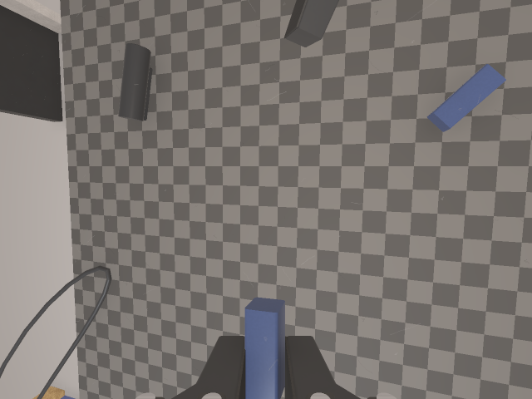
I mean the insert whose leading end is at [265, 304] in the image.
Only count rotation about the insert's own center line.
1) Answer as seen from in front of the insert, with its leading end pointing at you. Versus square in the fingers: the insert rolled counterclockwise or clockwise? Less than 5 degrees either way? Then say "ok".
Clockwise

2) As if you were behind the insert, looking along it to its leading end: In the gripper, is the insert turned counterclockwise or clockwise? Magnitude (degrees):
17 degrees counterclockwise
